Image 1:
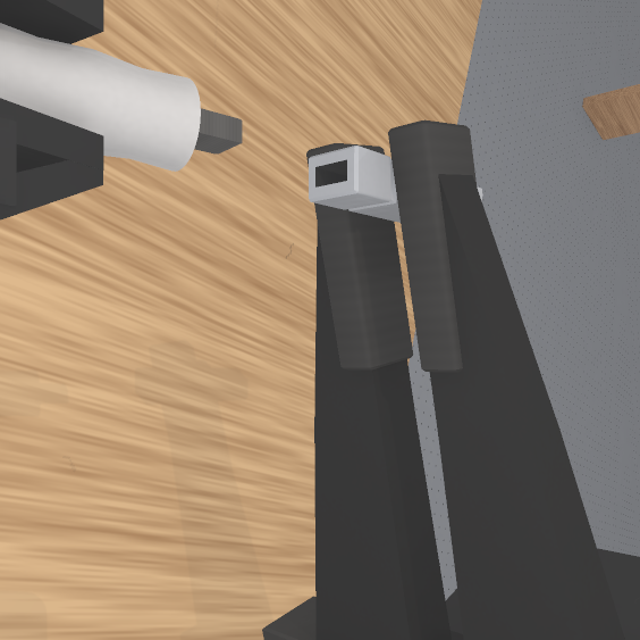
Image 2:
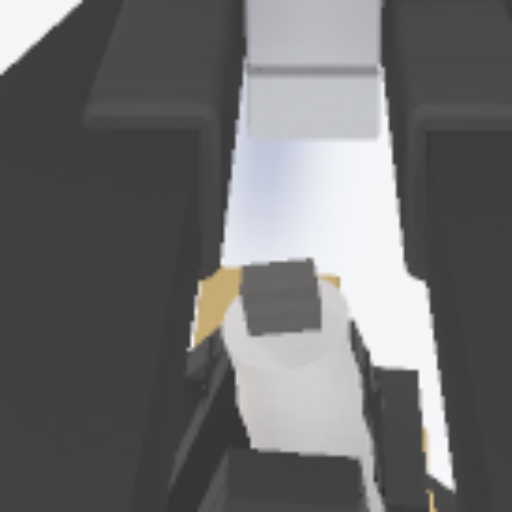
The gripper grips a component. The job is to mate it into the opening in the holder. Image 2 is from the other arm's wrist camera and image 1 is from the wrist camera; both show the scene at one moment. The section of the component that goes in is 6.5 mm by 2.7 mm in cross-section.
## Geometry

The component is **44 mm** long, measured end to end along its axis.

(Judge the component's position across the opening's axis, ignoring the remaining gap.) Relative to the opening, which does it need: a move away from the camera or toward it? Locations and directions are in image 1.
away
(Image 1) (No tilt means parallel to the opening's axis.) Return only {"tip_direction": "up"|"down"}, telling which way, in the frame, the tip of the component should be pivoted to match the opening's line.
{"tip_direction": "down"}
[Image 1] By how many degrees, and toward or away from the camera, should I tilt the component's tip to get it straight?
8 degrees, away from the camera.
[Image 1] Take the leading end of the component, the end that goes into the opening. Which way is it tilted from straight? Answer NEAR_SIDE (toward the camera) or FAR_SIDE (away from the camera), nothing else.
NEAR_SIDE
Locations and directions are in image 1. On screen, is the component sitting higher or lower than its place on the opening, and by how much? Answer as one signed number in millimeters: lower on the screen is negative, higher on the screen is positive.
+1 mm
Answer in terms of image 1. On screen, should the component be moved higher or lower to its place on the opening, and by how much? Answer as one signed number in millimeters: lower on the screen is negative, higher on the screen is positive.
-1 mm
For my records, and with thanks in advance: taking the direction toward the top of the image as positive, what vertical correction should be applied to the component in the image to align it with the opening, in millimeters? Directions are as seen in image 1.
-1 mm
